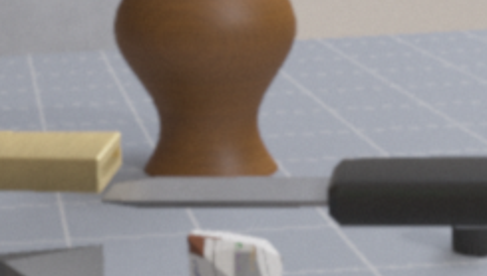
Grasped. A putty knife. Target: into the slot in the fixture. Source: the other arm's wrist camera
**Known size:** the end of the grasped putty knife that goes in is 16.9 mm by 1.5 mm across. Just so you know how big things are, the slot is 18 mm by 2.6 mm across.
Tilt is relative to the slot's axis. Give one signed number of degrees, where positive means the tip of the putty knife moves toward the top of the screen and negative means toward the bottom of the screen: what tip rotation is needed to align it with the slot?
2
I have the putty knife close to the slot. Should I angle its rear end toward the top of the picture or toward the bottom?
Bottom
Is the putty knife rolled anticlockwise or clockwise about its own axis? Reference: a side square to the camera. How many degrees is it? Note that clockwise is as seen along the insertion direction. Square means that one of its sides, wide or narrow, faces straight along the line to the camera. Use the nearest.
anticlockwise, 15°
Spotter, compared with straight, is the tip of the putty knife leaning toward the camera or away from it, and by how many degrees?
Away from the camera, 3°
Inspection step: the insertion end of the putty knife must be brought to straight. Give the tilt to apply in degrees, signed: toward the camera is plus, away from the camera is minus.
3°
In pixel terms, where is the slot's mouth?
(110, 161)
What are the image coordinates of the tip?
(108, 192)
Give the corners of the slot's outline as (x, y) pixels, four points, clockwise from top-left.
(118, 145), (119, 157), (102, 179), (101, 166)
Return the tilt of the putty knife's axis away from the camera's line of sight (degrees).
76°
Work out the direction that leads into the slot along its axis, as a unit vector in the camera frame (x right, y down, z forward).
[-0.96, 0.03, 0.29]
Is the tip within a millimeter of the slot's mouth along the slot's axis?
yes
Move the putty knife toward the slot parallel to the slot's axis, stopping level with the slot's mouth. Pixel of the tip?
(106, 192)
